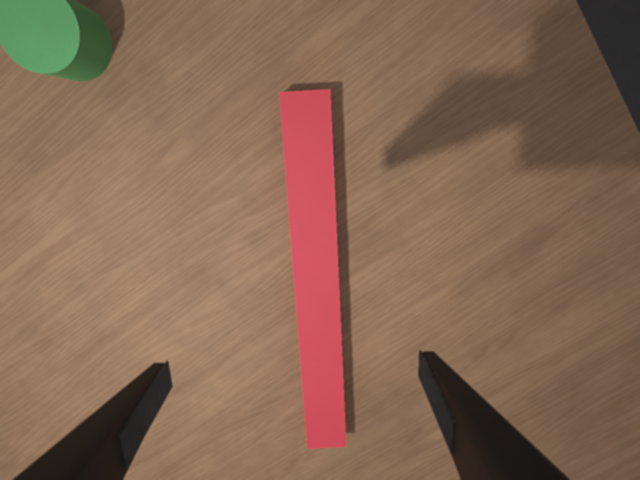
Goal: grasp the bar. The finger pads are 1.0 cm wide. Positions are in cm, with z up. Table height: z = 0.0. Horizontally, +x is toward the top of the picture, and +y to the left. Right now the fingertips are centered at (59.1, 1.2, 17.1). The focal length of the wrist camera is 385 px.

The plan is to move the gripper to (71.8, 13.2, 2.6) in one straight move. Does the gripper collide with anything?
Yes.

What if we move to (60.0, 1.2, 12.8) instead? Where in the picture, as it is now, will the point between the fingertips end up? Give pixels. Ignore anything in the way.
(299, 289)

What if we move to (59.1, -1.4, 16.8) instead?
(375, 362)

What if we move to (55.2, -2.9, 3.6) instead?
(365, 301)

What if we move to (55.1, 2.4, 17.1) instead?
(261, 470)

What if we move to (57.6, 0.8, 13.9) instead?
(309, 355)

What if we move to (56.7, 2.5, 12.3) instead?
(272, 353)

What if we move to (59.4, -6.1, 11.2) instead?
(456, 288)
